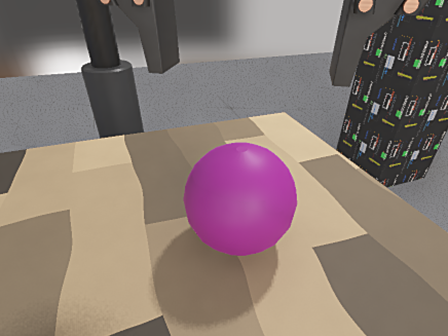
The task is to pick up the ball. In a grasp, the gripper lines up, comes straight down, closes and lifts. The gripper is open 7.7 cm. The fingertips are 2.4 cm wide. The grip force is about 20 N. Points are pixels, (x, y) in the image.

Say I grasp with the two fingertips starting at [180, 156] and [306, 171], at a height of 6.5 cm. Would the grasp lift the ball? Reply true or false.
false
